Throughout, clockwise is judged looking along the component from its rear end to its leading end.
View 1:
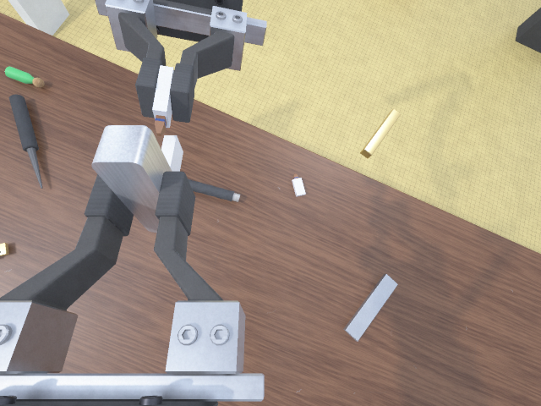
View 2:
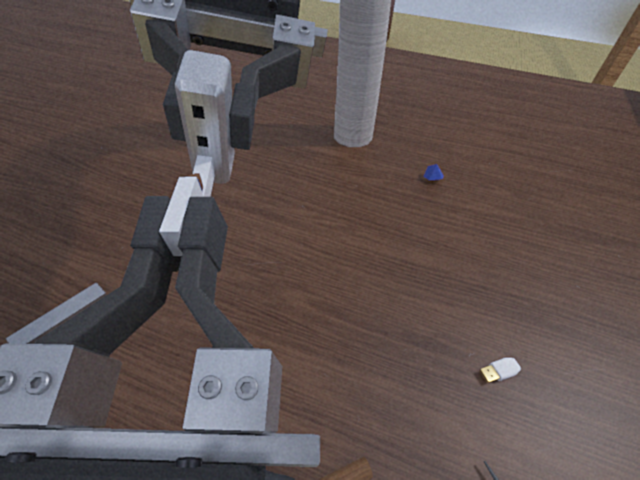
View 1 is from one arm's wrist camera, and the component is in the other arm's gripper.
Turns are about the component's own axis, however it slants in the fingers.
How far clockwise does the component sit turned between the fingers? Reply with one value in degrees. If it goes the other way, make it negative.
0
